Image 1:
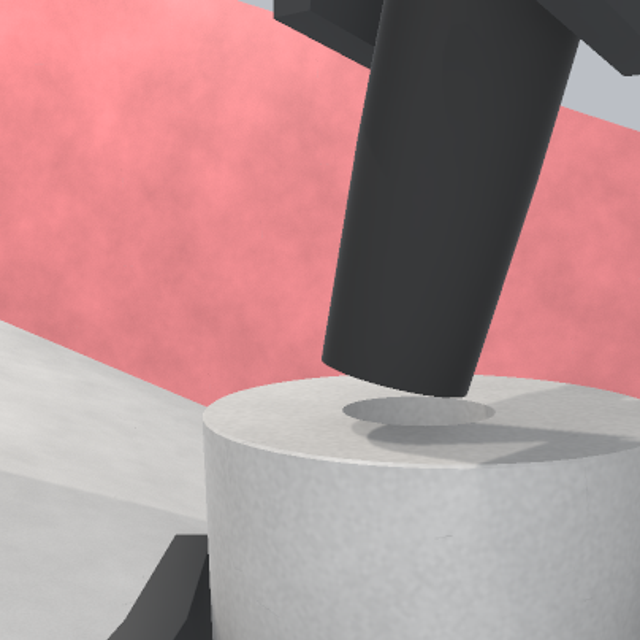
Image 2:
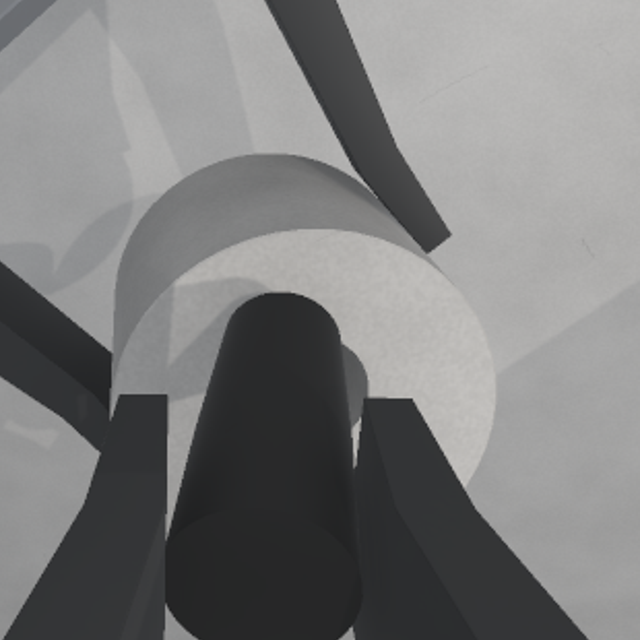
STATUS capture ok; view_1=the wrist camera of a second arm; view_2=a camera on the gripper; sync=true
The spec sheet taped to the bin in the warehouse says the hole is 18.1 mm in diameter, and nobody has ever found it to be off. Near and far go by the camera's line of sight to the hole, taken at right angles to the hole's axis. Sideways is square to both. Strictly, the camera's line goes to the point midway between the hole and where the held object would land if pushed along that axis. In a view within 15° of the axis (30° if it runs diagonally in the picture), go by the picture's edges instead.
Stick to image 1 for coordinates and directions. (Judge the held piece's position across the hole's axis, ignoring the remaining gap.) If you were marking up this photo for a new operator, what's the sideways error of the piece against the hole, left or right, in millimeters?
Left, 2.7 mm
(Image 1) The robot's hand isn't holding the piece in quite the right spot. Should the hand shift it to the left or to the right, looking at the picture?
It should shift it to the right.
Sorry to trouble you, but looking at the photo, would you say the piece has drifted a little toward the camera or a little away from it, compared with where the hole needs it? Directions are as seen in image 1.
toward
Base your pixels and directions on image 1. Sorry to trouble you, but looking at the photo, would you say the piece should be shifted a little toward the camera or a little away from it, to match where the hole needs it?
away
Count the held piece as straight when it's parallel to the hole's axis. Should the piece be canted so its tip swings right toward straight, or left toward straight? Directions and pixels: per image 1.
Right
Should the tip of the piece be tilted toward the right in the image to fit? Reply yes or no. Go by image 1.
yes
